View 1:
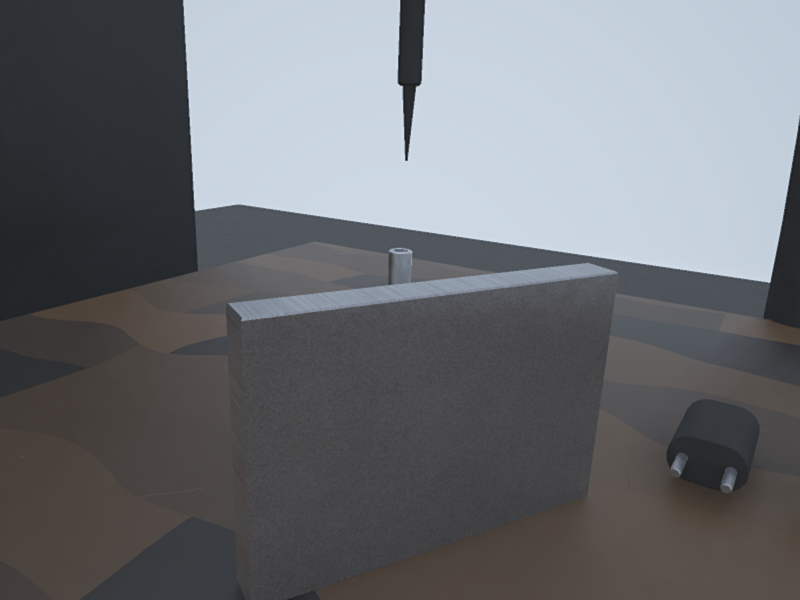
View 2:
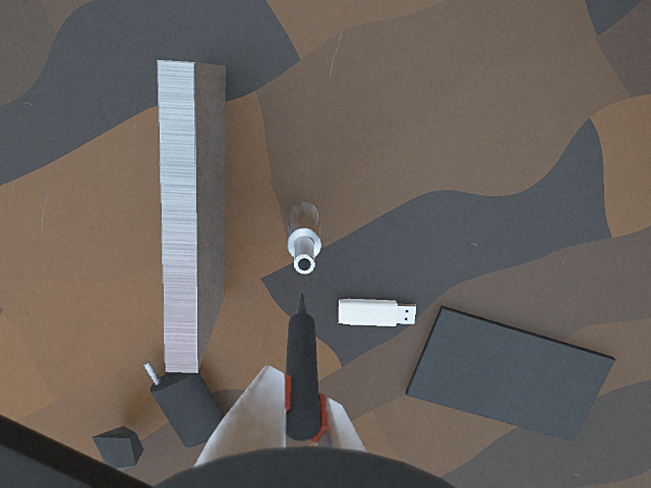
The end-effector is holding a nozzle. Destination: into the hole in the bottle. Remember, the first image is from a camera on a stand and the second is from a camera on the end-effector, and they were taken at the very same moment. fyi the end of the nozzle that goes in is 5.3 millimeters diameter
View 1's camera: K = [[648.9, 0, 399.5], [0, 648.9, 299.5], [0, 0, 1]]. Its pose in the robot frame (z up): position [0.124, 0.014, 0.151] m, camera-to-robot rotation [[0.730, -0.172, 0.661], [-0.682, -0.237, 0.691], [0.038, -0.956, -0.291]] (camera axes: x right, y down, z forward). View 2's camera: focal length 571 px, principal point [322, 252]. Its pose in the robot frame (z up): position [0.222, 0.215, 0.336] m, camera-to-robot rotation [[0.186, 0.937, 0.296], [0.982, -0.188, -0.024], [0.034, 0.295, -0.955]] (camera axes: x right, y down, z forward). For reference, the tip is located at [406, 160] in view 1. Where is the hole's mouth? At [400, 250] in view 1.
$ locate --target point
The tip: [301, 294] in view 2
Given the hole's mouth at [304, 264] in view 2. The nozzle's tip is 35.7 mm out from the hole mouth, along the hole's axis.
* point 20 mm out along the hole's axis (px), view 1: [402, 201]
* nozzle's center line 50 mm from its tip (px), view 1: [411, 21]
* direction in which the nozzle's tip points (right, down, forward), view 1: [-0.04, 0.96, 0.29]
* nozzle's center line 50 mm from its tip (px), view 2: [301, 354]
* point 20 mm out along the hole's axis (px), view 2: [304, 279]
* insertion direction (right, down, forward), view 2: [-0.03, -0.30, 0.95]
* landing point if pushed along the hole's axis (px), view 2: [301, 265]
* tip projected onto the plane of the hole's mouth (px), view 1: [402, 251]

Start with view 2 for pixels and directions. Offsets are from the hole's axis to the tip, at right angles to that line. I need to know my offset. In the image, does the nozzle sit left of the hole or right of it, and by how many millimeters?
Left of it, 1 mm

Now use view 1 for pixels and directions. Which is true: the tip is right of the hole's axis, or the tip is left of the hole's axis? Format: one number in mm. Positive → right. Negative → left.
1

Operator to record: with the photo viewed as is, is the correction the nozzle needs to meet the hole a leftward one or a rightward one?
Leftward

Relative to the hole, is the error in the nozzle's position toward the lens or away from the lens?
Toward the lens

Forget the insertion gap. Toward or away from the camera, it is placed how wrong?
Too much toward the camera
